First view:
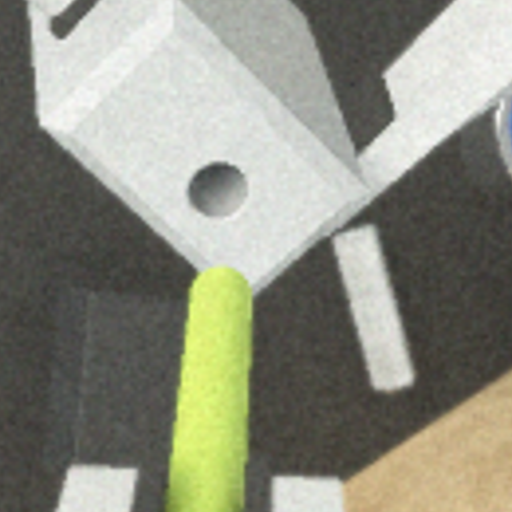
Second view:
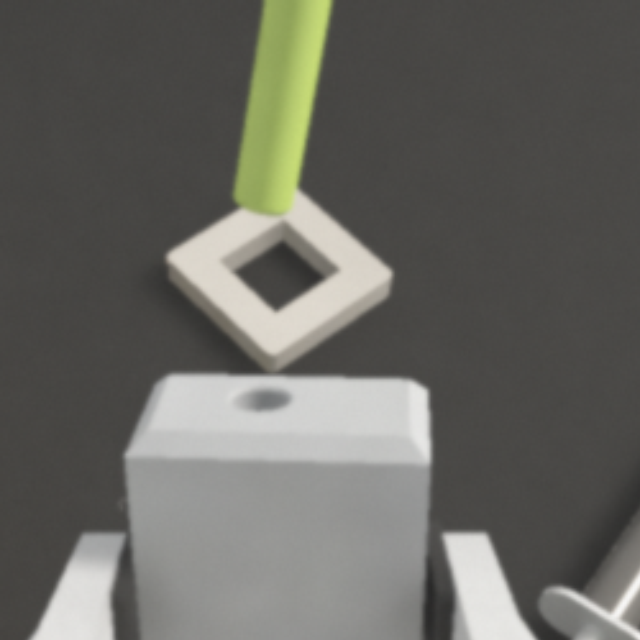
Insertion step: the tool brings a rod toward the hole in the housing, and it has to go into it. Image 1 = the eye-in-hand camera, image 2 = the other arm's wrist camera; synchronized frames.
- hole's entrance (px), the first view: (218, 192)
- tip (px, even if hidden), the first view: (221, 292)
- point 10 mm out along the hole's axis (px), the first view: (229, 236)
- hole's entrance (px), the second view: (260, 398)
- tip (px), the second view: (262, 208)
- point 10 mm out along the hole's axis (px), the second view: (257, 307)
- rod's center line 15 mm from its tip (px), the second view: (289, 50)
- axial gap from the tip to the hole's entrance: 19.6 mm
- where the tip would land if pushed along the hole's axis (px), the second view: (265, 391)
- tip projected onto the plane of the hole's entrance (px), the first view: (202, 202)

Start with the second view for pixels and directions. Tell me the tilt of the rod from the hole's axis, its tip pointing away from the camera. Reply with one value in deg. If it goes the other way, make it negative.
+1

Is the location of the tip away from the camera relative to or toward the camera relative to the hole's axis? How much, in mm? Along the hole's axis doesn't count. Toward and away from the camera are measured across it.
away, 2.0 mm

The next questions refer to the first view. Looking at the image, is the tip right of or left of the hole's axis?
left

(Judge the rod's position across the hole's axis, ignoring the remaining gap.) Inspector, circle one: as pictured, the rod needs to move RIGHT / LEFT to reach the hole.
Right

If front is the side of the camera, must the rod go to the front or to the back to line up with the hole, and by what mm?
To the front, 0.7 mm.

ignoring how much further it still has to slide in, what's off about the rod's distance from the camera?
it's too far
